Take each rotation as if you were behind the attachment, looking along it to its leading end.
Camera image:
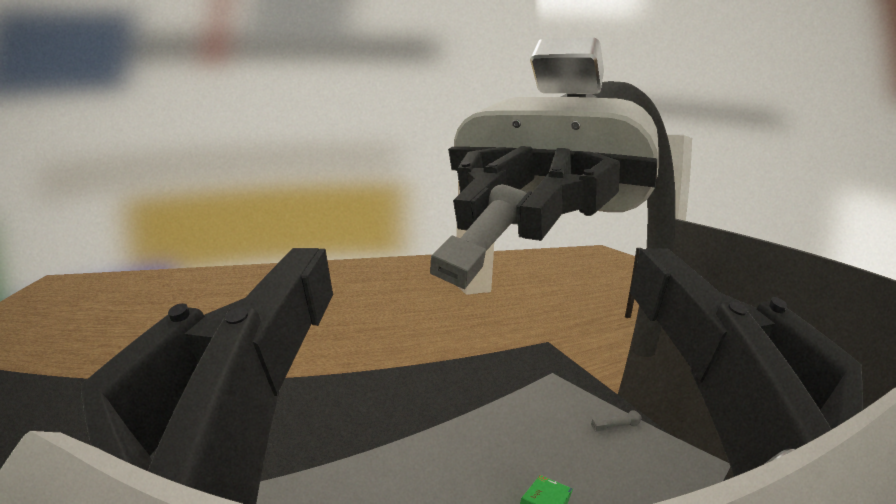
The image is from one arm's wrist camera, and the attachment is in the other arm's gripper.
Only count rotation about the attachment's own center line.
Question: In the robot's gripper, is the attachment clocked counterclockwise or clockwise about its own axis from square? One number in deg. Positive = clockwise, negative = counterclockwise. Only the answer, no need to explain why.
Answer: -15.6
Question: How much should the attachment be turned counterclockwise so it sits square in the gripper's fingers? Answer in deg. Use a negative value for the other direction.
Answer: -15.6
